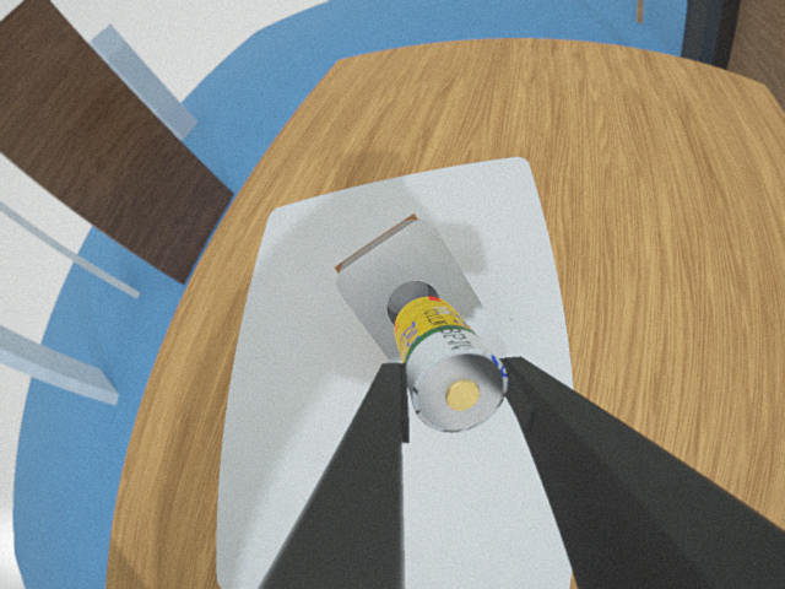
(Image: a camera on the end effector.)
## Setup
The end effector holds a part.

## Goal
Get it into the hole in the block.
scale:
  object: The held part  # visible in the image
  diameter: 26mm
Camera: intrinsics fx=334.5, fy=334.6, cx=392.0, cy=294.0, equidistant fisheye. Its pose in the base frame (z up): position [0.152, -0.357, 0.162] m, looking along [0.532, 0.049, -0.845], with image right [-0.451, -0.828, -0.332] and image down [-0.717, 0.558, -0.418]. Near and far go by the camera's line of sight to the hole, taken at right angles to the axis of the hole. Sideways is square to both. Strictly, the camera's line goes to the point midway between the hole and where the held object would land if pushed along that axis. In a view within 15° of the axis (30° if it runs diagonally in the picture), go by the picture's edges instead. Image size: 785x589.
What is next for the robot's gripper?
It's lined up and straight, so guide it straight in.

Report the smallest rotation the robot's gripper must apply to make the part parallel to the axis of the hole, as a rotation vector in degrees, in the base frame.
[1, 1, 1]

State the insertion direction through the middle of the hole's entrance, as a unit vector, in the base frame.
[0.72, 0.00, -0.70]

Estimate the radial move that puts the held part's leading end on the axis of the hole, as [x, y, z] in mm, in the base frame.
[-0.1, 0.1, -0.1]

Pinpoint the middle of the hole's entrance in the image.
[414, 307]

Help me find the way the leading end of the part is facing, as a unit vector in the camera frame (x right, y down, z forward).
[-0.09, -0.25, 0.96]

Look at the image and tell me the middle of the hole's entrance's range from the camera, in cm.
16.2 cm

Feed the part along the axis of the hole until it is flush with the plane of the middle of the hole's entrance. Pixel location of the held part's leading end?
[414, 307]
